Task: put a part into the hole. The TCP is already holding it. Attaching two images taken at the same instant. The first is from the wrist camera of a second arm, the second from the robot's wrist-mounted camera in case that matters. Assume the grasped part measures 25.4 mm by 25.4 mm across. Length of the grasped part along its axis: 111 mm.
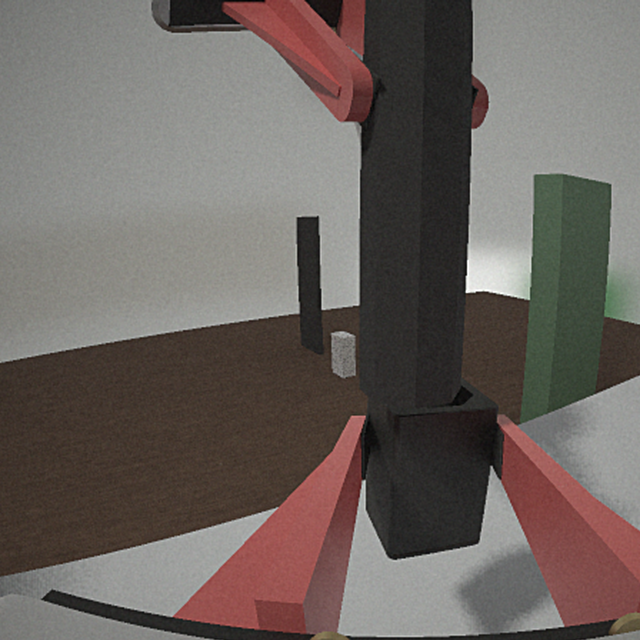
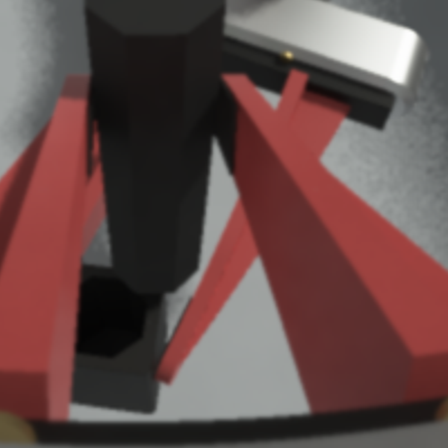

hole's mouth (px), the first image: (430, 391)
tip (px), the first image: (410, 388)
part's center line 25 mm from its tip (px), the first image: (412, 297)
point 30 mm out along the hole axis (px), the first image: (436, 298)
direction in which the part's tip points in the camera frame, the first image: [-0.02, 0.95, 0.30]
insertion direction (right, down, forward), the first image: [-0.04, 0.96, 0.28]
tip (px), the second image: (155, 255)
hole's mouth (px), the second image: (102, 316)
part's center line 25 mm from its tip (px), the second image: (155, 214)
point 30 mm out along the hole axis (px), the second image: (91, 276)
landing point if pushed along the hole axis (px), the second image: (156, 266)
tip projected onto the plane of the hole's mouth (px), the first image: (408, 417)

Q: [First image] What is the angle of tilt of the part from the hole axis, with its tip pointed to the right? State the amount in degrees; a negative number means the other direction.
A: 1

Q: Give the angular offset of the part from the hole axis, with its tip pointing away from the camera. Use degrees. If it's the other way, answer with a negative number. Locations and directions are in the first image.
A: 2

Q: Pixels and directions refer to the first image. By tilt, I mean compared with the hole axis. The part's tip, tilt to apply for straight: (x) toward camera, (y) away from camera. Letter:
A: x

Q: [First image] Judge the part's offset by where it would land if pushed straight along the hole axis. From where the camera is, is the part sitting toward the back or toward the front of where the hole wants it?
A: front
